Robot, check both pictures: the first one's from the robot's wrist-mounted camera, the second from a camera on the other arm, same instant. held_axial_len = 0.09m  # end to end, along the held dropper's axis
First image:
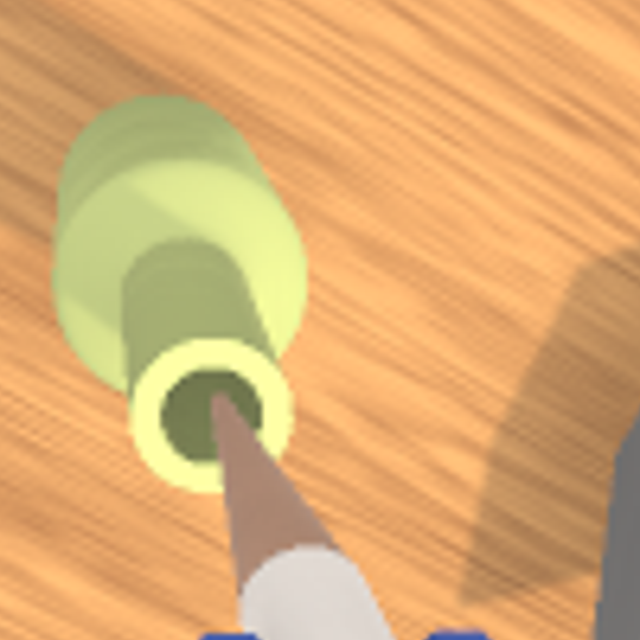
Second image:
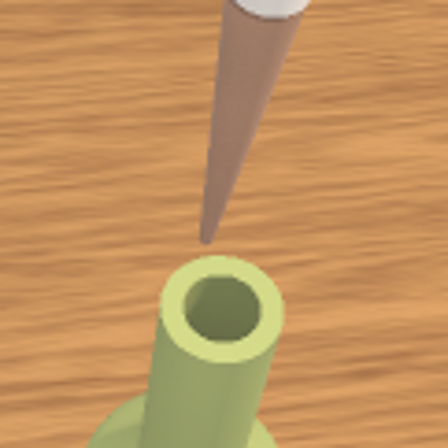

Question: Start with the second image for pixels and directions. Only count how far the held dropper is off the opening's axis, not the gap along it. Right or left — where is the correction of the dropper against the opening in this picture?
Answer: Right
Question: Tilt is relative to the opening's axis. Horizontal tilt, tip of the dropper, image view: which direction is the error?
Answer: Left
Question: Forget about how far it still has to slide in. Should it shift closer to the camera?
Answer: Yes
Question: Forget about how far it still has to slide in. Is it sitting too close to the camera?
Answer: No
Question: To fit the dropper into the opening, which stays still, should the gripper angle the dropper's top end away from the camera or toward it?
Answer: Angle the top end 2.1 degrees toward the camera.
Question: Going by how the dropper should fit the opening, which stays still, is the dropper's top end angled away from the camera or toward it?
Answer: The top end is angled 2.1 degrees away from the camera.
